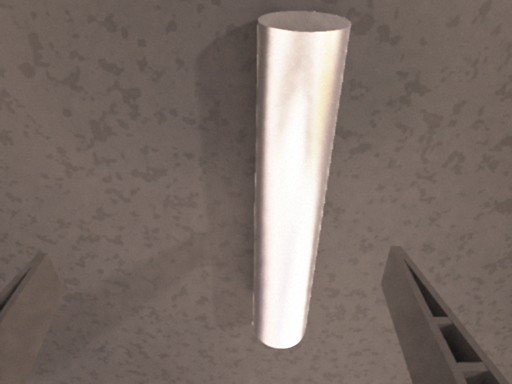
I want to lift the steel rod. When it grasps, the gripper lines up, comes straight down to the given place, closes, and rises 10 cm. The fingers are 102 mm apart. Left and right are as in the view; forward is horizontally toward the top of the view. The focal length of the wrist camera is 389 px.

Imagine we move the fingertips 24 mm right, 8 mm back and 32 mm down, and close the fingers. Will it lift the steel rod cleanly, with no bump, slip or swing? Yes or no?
No

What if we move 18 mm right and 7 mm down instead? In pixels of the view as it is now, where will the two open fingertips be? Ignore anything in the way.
(122, 255) and (434, 248)

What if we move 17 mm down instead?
(76, 235) and (371, 229)

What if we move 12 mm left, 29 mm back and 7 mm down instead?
(54, 313) and (332, 307)
